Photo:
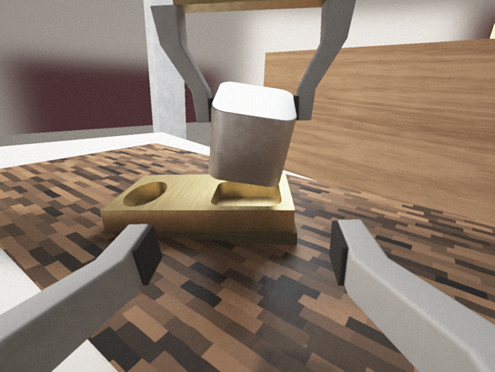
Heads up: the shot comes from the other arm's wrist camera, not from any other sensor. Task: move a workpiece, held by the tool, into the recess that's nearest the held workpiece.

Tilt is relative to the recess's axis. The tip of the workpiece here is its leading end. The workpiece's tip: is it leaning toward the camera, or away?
away
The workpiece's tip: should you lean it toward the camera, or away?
toward
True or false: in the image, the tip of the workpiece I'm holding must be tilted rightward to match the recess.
True
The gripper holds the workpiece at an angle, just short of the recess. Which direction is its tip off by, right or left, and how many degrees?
Left, 8.5 degrees
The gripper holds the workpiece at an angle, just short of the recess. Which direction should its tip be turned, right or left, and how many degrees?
Right, 8.5 degrees
